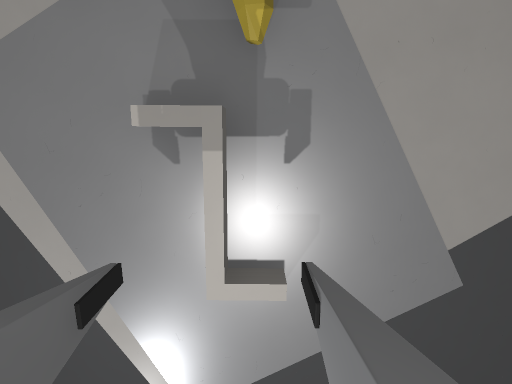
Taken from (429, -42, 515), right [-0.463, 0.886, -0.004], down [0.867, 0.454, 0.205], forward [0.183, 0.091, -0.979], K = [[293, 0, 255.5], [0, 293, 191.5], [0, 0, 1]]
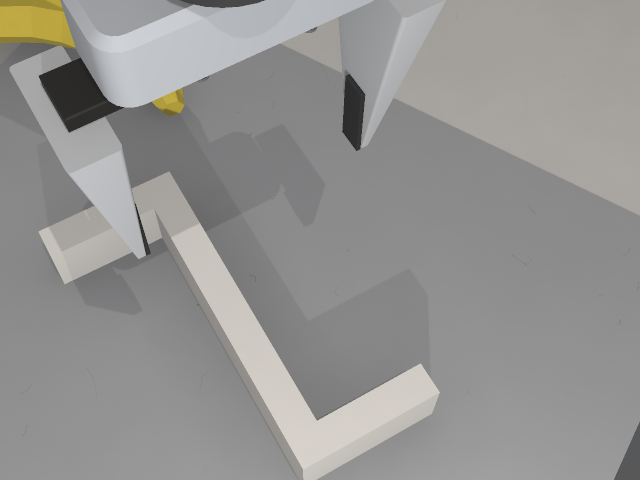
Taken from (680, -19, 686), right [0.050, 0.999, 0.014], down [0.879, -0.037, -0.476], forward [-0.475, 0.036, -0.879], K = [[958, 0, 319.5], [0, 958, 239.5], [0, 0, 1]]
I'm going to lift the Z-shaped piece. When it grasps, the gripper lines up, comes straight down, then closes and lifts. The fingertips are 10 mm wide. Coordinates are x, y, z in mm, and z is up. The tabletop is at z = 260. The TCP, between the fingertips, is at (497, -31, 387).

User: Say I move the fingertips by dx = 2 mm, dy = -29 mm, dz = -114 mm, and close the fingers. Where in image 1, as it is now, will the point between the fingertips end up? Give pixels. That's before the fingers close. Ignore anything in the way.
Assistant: (200, 195)

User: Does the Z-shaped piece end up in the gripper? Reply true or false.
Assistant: true

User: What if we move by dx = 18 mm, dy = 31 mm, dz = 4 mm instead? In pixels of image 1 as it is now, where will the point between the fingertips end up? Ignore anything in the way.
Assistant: (252, 333)

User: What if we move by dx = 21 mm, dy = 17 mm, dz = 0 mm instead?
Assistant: (225, 321)

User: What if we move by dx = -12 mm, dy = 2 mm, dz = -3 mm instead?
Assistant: (228, 250)

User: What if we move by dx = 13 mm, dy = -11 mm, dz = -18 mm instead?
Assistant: (188, 268)

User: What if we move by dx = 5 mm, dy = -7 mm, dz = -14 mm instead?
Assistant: (199, 262)

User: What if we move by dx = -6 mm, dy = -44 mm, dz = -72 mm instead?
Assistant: (174, 189)

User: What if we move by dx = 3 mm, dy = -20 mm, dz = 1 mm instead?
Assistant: (169, 260)

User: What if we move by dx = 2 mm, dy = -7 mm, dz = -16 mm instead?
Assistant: (201, 255)
